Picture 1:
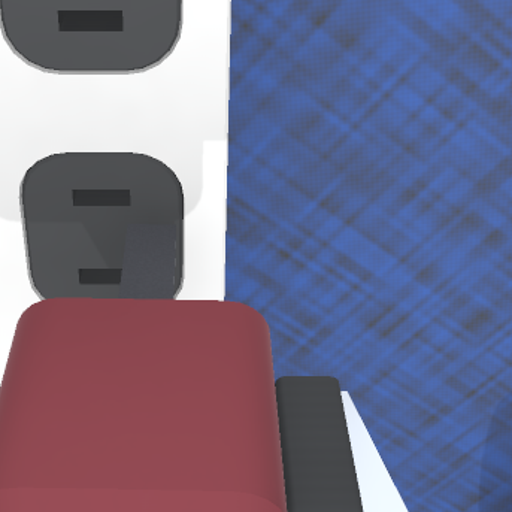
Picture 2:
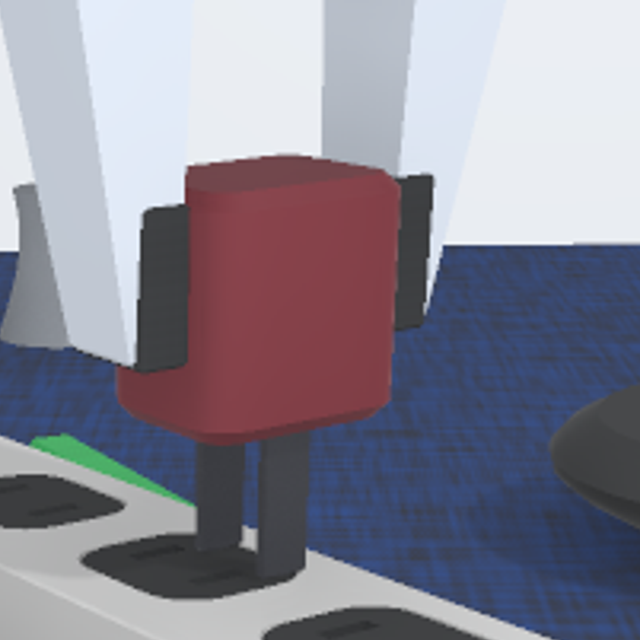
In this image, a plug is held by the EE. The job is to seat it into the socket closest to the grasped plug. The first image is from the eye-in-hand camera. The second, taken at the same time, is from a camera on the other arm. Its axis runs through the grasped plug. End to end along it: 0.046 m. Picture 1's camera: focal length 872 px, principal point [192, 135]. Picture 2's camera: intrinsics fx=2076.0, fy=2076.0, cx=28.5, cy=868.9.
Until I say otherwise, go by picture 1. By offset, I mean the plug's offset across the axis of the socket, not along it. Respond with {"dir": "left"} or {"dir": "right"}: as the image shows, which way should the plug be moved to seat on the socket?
{"dir": "left"}

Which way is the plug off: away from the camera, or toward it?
away
